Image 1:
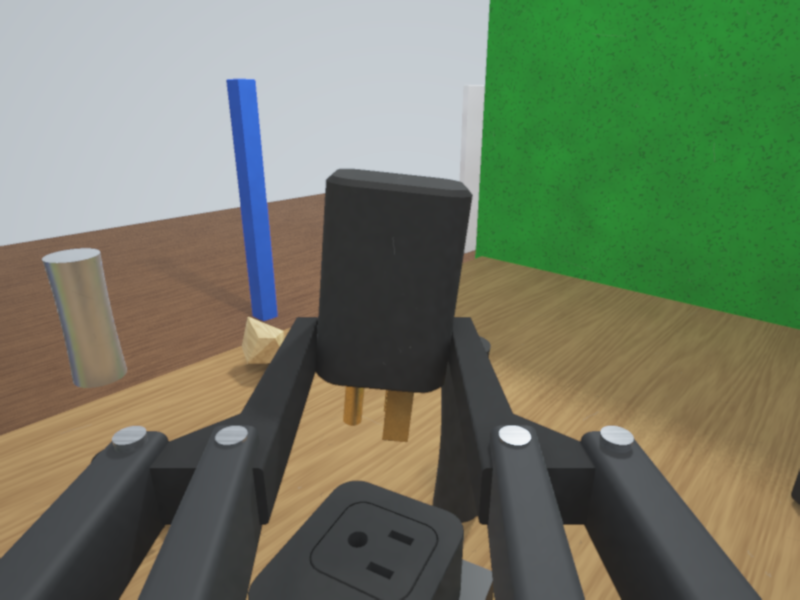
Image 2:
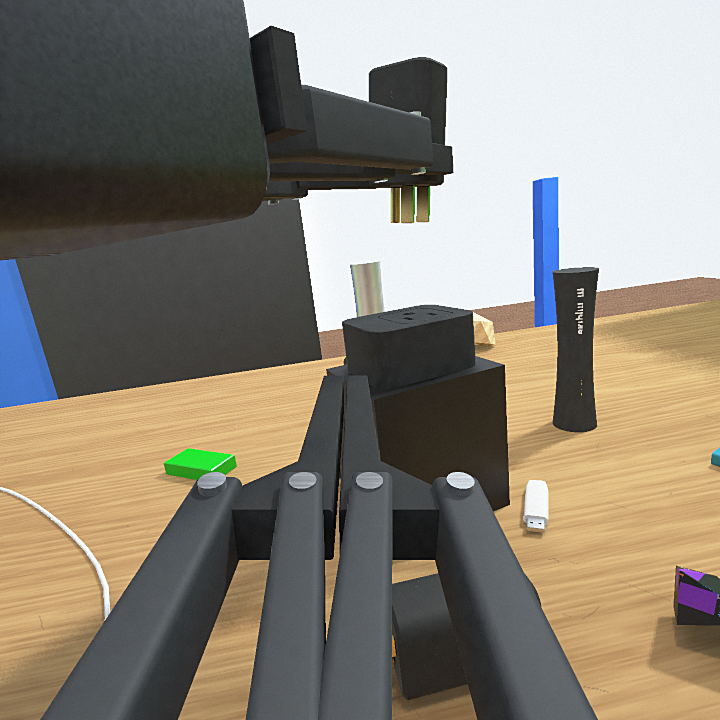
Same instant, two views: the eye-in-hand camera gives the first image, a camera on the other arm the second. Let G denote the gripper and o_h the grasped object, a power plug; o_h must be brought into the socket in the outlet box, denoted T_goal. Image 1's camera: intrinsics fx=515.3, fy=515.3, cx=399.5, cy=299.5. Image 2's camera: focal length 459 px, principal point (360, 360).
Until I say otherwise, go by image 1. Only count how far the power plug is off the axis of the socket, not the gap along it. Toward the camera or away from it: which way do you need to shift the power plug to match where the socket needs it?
Away

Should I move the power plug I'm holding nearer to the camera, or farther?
I should move it farther.

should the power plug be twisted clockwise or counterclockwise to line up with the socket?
clockwise

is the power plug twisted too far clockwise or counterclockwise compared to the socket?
counterclockwise

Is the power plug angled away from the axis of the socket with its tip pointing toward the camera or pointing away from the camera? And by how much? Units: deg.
1° toward
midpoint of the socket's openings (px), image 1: (375, 546)
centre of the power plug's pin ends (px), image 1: (375, 423)
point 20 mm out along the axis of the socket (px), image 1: (374, 491)
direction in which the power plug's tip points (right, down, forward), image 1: [-0.10, 0.94, 0.34]
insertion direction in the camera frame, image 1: [0.00, 0.93, 0.37]
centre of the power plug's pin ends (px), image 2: (405, 222)
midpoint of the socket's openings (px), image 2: (414, 315)
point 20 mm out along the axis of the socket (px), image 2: (411, 273)
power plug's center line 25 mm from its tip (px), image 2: (406, 163)
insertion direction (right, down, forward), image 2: [0.12, 0.96, 0.26]
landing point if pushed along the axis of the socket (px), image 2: (414, 315)
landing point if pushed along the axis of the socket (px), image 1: (377, 551)
